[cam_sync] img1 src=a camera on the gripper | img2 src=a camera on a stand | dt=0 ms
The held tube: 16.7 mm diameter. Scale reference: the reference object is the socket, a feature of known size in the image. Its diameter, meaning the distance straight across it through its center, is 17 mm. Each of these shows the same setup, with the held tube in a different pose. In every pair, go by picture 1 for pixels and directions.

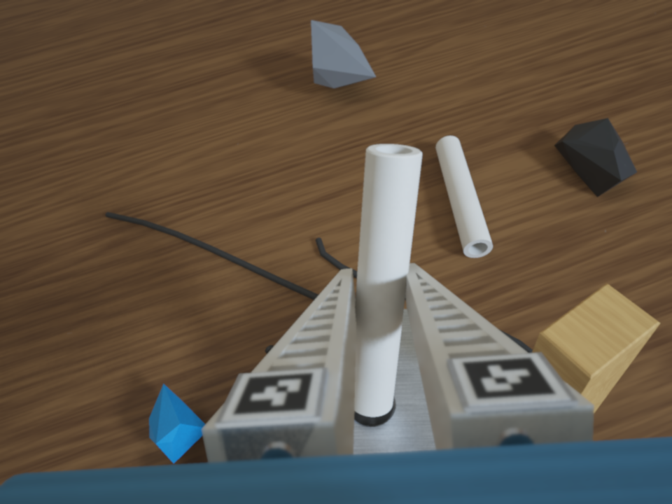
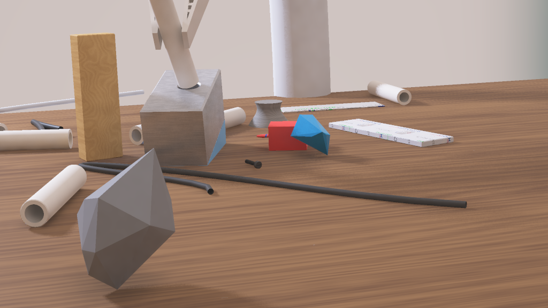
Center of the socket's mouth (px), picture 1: (371, 404)
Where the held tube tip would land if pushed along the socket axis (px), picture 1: (371, 404)

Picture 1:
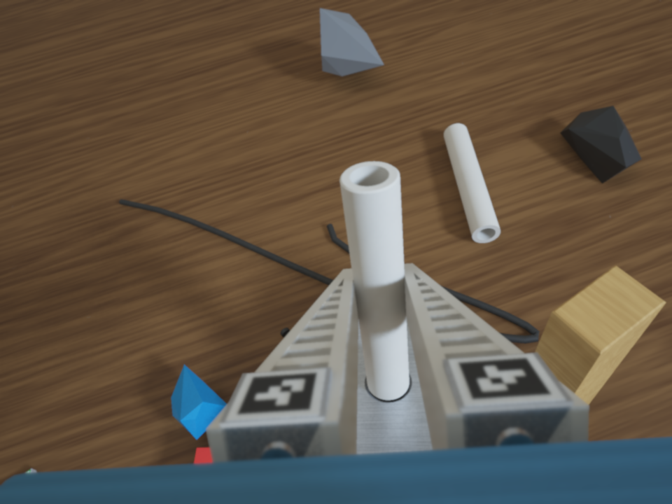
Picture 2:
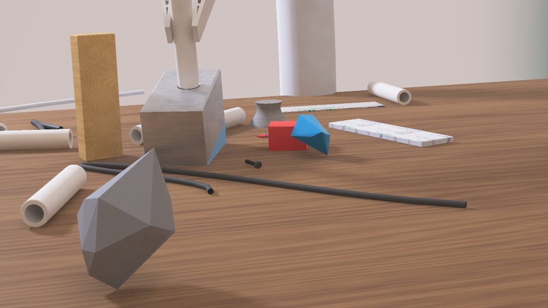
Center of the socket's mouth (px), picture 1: (388, 382)
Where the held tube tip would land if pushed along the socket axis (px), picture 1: (388, 382)

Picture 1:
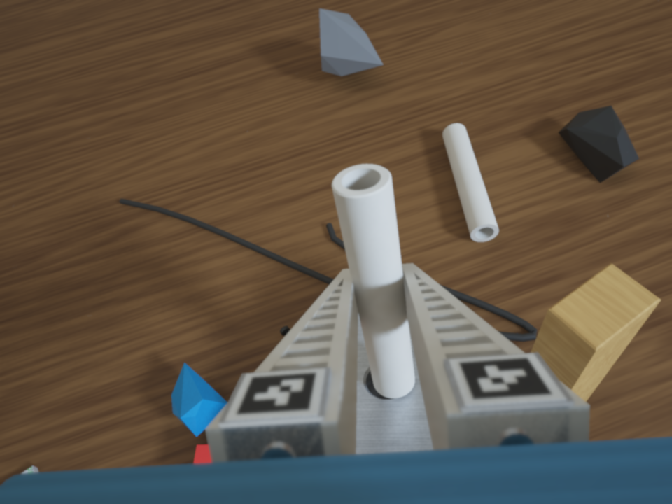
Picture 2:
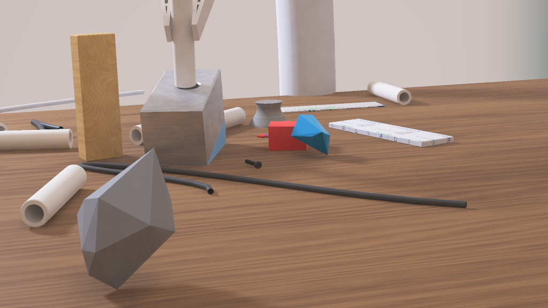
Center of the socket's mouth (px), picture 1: (386, 379)
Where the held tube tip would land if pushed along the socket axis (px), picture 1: (393, 380)

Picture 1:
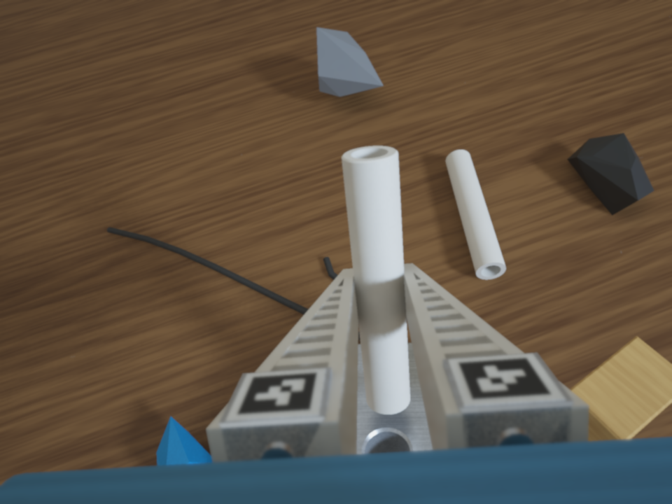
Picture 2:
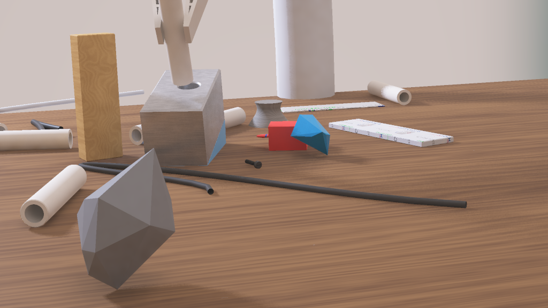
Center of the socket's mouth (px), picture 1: (387, 451)
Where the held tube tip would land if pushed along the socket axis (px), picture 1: (389, 413)

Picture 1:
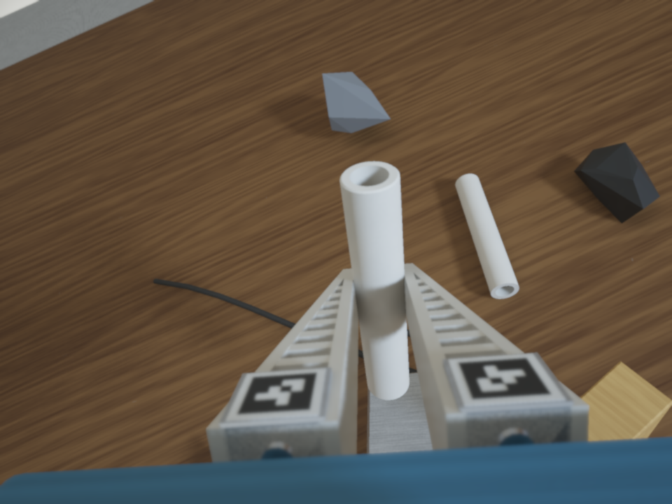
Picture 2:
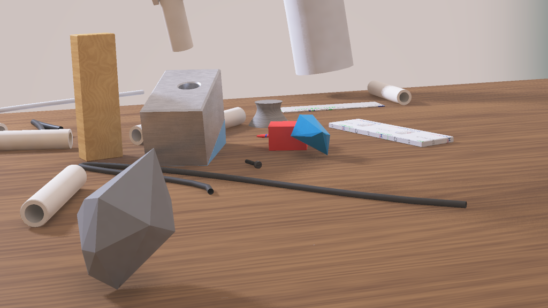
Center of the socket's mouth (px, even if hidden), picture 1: (411, 475)
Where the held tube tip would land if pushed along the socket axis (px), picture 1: (403, 431)

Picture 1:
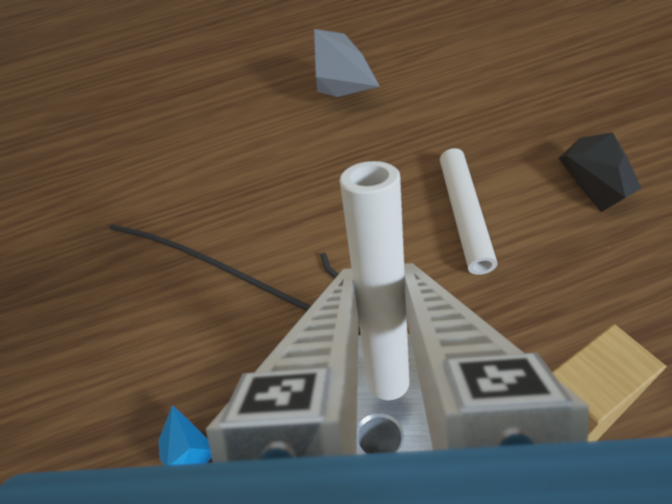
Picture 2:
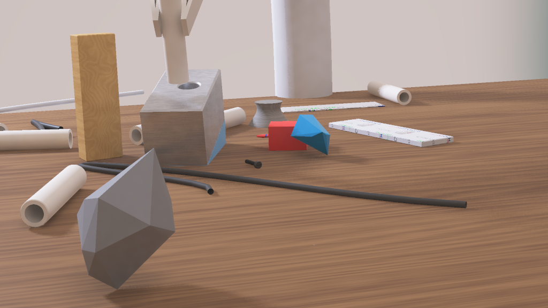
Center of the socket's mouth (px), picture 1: (379, 435)
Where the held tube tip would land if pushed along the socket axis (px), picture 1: (389, 396)
